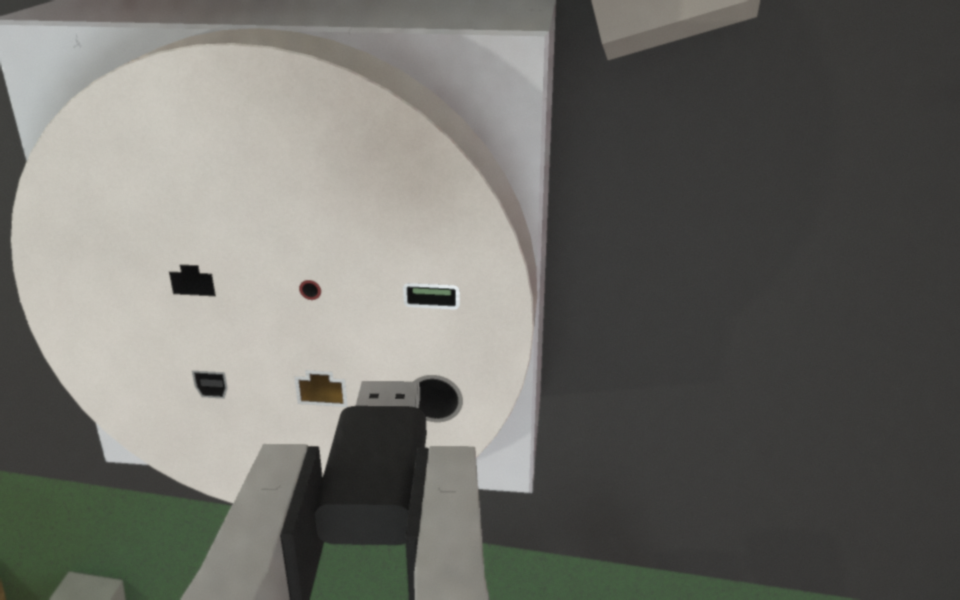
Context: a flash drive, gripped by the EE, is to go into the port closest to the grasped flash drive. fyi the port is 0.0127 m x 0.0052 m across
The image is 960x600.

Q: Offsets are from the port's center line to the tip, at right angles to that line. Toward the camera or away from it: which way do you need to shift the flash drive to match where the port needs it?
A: Away
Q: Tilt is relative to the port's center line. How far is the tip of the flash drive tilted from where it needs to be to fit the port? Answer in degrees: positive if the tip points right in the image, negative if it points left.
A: -4.9°
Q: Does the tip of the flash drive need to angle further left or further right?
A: Further right
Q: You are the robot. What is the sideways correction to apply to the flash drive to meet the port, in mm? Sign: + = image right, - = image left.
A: +1.7 mm
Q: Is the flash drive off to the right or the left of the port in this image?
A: The left
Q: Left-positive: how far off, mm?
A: 1.7 mm
